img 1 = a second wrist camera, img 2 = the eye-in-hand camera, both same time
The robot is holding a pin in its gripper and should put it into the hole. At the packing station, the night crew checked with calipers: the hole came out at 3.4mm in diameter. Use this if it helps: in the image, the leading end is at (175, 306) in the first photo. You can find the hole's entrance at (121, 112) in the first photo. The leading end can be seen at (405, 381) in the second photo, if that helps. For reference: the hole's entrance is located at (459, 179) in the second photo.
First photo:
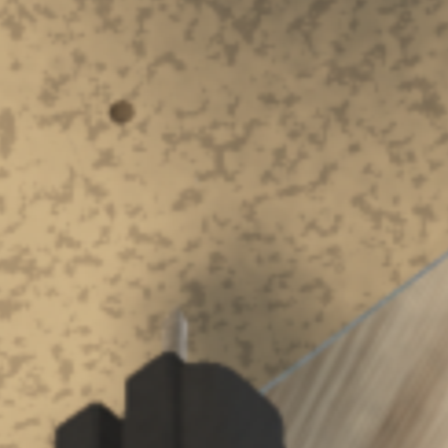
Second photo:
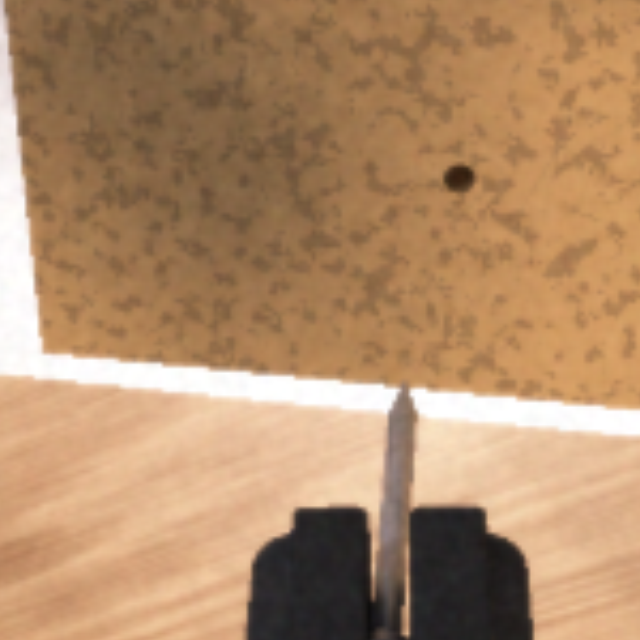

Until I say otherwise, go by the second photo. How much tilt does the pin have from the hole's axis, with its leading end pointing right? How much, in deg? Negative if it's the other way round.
-6
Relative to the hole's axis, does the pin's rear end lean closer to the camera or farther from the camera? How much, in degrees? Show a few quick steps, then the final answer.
Leading end at (405, 381)
20 mm back along its center line: (392, 550)
If it were straight, that would be at (373, 512)
The difference has a component of 35.3 px farther from the camera
At about 10.06 px/mm, that's 35.3 / 10.06 = 3.5 mm
Its rear end leans asin(3.5 / 20) = 10° that way, so its leading end points closer to the camera
Answer: Farther, 10°
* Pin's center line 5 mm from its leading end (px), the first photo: (174, 331)
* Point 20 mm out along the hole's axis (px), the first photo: (143, 196)
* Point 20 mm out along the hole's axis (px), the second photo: (439, 266)
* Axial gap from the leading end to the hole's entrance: 42.0 mm
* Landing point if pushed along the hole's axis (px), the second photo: (454, 177)
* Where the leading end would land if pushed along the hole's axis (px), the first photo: (125, 110)
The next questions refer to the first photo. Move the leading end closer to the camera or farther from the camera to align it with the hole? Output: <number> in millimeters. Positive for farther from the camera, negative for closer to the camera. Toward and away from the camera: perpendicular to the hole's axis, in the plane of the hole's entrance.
+0.1
